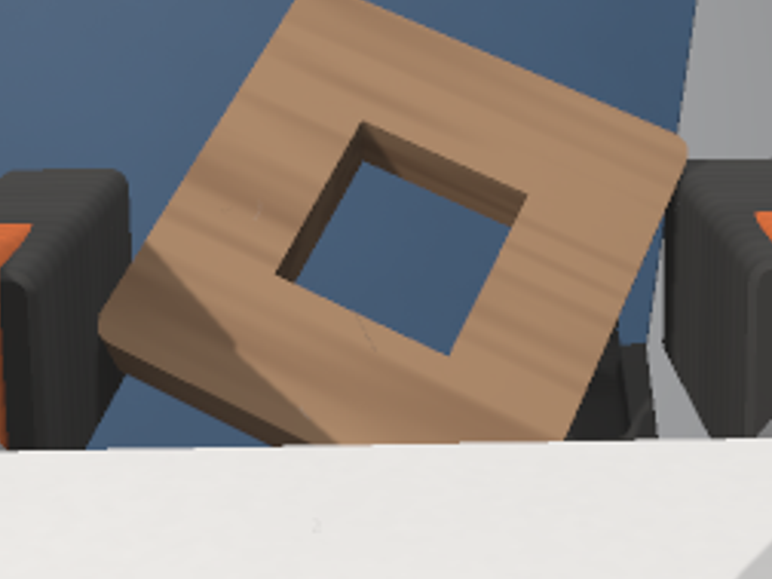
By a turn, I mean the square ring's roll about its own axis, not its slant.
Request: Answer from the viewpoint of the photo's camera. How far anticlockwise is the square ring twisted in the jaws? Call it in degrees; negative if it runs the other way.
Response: -27

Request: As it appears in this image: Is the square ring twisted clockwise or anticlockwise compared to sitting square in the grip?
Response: Clockwise
